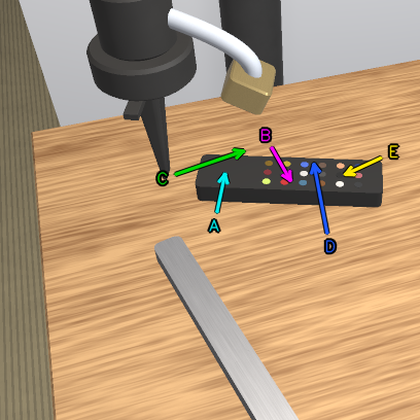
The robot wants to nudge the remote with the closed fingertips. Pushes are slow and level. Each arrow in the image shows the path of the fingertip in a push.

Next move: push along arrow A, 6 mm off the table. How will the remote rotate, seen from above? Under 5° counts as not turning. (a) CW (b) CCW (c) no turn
a
